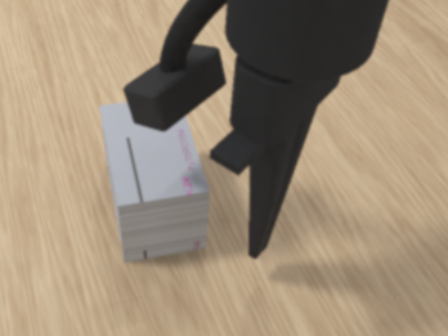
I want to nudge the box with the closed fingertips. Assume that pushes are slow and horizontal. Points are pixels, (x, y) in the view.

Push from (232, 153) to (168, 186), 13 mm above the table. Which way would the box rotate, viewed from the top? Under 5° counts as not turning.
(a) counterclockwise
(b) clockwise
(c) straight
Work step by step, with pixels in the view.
In the view, it goes mostly left.
The center of mass is at (152, 176). Projected to the push's height, it's at (152, 192).
The push's line passes through the center of mass.
Pushing left, through the center of mass, slides it with almost no turn.
Answer: c
